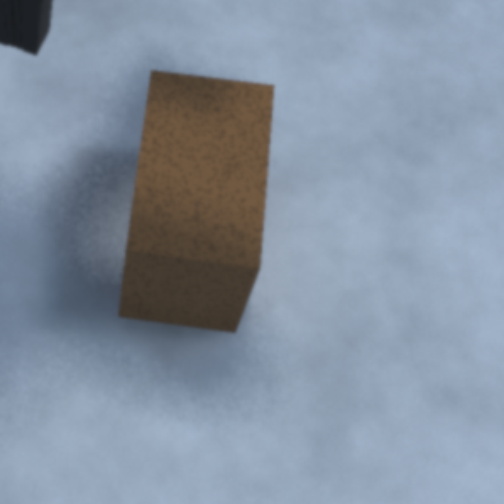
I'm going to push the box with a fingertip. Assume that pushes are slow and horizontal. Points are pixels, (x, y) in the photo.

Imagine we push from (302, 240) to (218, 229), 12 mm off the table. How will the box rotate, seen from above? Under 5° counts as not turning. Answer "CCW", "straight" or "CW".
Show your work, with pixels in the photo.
In the photo, it goes mostly left.
The center of mass is at (194, 204). Projected to the push's height, it's at (189, 226).
The push's line passes through the center of mass.
Pushing left, through the center of mass, slides it with almost no turn.
Answer: straight
